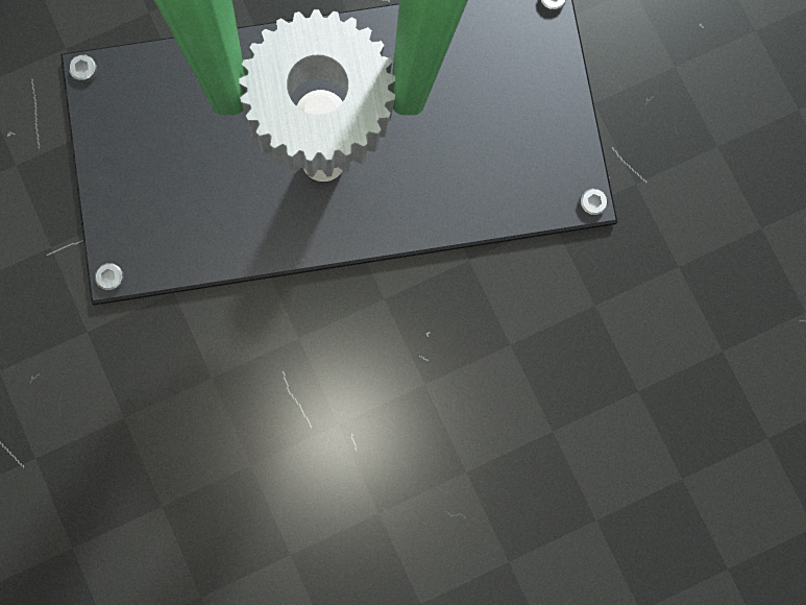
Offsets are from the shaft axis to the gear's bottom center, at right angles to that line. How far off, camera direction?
4.6 mm too close to the camera.

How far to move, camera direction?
4.6 mm away from the camera.

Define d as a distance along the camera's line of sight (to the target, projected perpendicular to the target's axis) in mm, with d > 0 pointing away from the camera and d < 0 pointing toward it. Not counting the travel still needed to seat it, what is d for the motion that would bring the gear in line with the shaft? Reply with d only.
4.6
